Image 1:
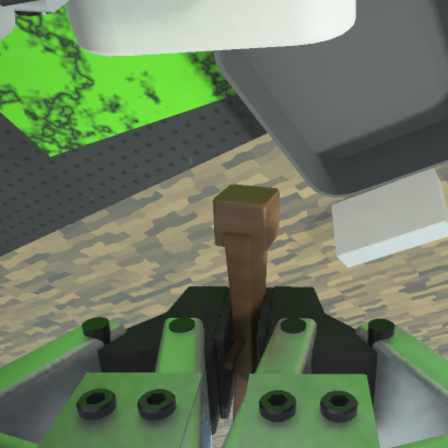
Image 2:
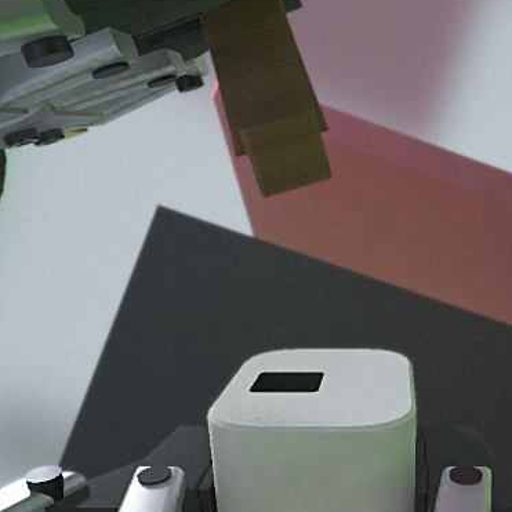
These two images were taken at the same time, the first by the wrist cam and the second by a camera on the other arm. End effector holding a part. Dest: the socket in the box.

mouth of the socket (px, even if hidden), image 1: [215, 29]
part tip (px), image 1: [247, 193]
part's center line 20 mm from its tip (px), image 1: [248, 290]
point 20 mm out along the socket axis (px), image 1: [234, 157]
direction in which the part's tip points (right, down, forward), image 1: [0.02, -0.89, -0.46]
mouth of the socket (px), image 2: [288, 381]
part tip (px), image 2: [295, 186]
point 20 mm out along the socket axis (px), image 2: [280, 250]
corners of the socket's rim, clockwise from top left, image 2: [260, 371], [325, 371], [318, 392], [247, 392]
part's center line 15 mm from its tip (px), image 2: [259, 71]
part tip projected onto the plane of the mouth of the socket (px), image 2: [304, 379]
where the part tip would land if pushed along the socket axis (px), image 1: [223, 24]

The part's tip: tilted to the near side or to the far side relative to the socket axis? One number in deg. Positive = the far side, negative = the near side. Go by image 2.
2

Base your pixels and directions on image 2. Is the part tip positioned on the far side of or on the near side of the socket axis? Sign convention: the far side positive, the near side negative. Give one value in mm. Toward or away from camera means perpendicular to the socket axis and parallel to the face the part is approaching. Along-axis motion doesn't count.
0.5

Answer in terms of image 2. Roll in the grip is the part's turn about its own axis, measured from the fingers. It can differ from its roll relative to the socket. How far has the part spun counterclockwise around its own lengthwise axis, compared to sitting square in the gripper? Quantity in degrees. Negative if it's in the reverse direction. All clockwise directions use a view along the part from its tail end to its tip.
12

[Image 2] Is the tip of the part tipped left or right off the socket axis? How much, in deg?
15° right

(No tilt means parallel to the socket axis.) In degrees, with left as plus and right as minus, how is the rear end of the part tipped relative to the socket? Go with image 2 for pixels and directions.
+15°

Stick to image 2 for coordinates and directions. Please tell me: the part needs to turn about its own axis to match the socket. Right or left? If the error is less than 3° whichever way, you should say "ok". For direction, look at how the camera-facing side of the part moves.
left

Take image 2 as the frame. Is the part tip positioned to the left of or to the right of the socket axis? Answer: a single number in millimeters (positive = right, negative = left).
2.6
